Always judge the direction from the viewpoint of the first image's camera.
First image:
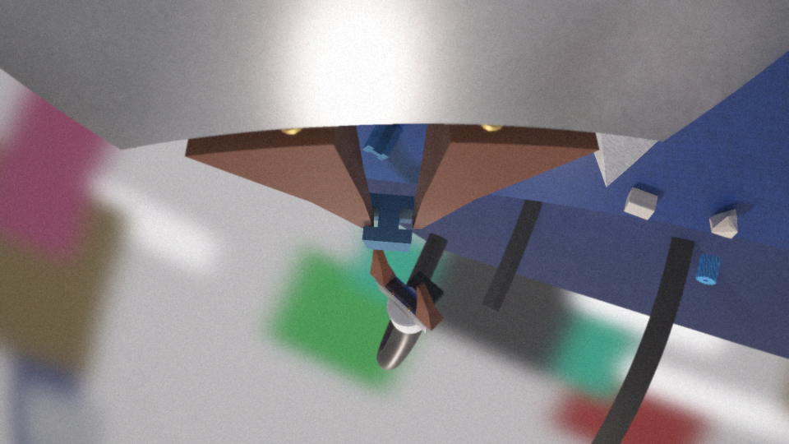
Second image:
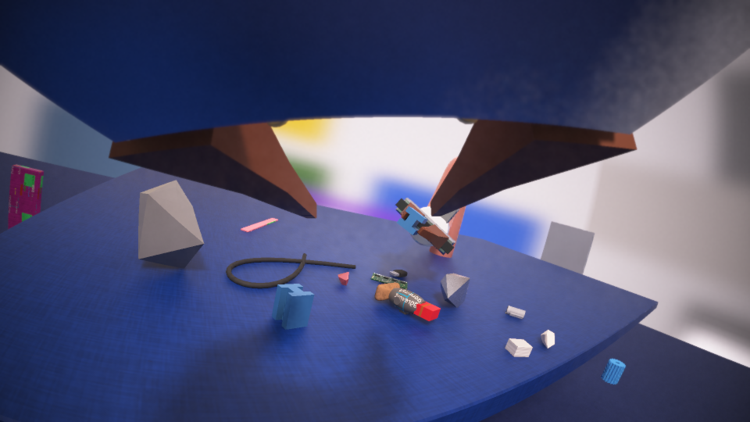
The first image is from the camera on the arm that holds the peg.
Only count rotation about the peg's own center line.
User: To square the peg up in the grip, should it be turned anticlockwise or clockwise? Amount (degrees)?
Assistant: anticlockwise, 5.7 degrees
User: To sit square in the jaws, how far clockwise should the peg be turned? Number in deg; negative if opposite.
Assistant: -5.7
